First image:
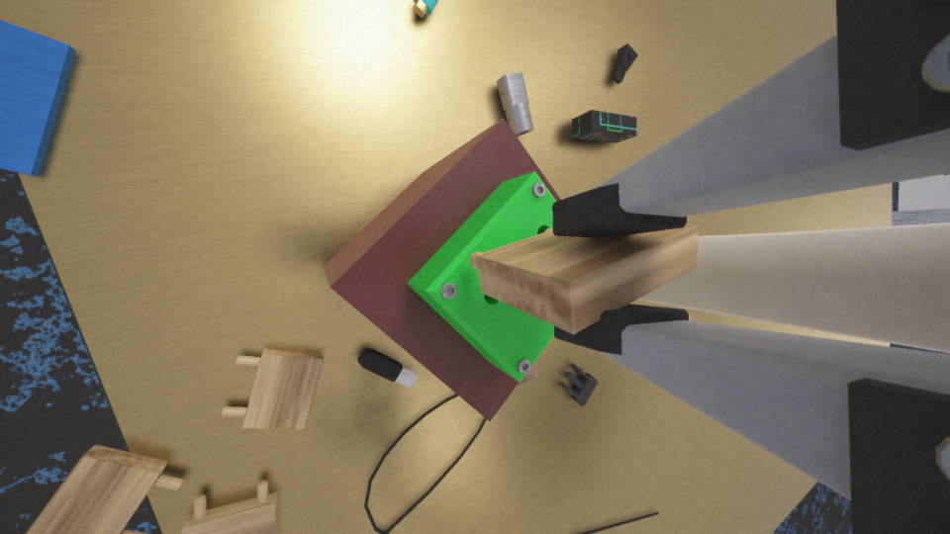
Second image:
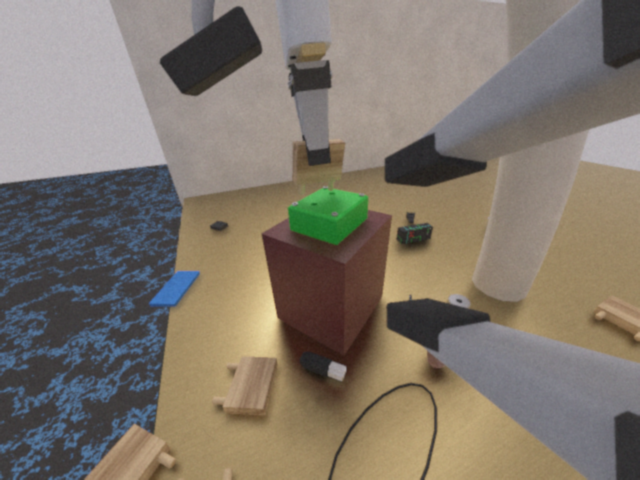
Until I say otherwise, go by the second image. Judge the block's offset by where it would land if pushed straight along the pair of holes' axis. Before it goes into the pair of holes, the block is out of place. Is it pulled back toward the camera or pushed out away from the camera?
Pushed out
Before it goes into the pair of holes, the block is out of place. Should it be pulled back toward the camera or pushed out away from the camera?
Pulled back
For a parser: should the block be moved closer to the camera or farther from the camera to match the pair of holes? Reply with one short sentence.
It should be moved closer to the camera.
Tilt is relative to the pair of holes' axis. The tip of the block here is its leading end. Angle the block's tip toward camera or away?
toward
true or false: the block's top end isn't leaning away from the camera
true
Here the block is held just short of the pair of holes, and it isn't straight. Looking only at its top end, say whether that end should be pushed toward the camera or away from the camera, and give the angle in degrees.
Away from the camera, 5.9°
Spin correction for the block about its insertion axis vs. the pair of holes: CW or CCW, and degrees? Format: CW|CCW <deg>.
CCW 29.6
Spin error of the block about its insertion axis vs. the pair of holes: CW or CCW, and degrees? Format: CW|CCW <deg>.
CW 29.6
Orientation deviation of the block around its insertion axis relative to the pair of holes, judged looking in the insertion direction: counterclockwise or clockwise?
clockwise
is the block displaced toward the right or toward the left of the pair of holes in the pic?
toward the left
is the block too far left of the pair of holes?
yes
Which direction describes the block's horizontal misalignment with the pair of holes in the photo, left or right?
Left
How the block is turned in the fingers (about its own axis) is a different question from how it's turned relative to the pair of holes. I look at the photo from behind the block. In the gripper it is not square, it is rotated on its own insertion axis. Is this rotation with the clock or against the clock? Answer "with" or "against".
against
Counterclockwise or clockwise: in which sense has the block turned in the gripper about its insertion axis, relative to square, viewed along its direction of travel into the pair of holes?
Counterclockwise
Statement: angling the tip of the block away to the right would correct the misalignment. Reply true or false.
true
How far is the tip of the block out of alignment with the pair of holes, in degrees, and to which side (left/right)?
6.3 degrees, left
